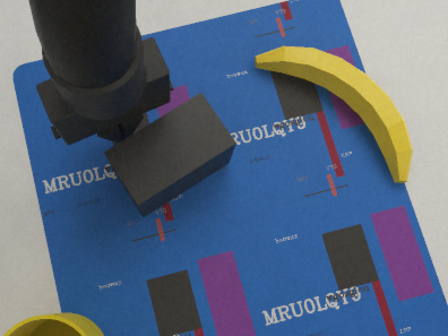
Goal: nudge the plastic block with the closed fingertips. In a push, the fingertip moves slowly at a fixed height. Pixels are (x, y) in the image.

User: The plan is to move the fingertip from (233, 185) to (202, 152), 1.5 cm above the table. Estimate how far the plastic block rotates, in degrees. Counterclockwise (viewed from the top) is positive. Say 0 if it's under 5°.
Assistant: 29
